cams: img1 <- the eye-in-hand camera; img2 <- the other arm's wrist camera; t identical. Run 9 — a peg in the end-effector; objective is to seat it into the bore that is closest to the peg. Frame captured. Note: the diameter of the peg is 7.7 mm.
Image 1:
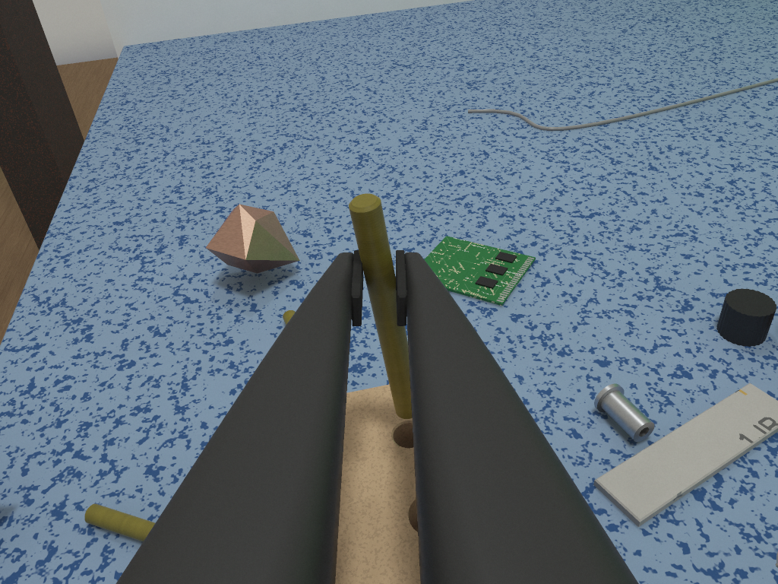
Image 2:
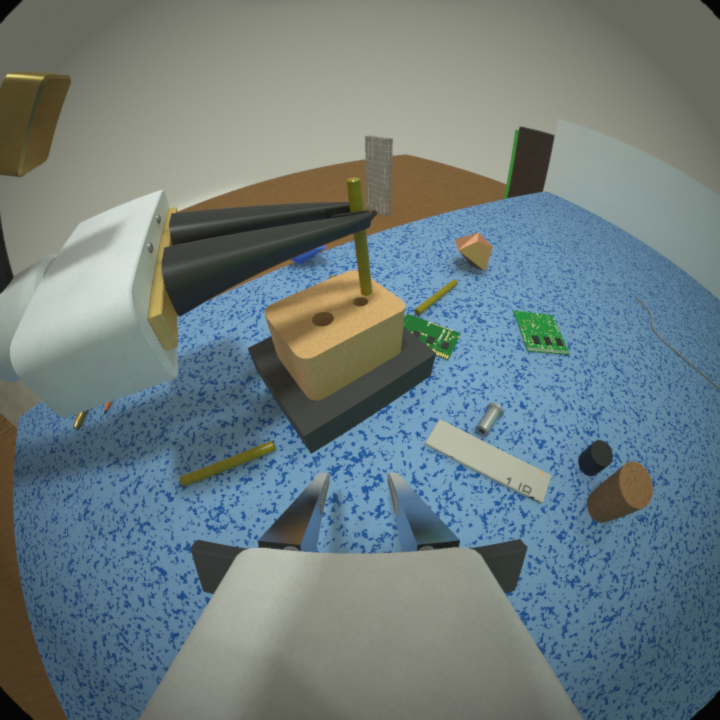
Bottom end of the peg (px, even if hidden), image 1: (408, 410)
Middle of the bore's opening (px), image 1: (409, 434)
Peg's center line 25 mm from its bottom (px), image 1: (396, 353)
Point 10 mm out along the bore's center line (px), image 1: (407, 411)
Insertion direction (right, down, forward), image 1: [0.07, 0.80, 0.59]
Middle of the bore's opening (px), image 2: (360, 301)
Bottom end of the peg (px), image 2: (366, 293)
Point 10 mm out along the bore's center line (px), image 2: (360, 288)
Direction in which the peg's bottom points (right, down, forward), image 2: [0.10, 0.71, 0.70]
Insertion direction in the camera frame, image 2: [0.02, 0.67, 0.74]
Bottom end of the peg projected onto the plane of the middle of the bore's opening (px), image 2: (366, 299)
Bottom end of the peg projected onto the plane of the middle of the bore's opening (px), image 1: (409, 422)

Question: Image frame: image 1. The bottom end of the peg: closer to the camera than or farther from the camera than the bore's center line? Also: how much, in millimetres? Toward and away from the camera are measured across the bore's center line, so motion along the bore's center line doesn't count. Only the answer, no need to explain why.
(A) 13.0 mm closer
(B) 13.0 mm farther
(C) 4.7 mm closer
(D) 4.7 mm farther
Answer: D

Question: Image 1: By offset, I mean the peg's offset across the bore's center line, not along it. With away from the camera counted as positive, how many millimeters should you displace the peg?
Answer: -4.7 mm

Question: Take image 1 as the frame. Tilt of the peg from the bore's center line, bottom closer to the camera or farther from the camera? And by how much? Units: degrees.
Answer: 3 deg farther

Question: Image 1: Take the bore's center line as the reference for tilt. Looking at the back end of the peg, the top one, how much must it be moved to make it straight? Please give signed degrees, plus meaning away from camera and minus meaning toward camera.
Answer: +3°

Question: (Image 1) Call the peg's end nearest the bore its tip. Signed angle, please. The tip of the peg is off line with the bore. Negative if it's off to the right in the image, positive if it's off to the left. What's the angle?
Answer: -5°

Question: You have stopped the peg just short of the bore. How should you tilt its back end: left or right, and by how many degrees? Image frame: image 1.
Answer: Right, 5°
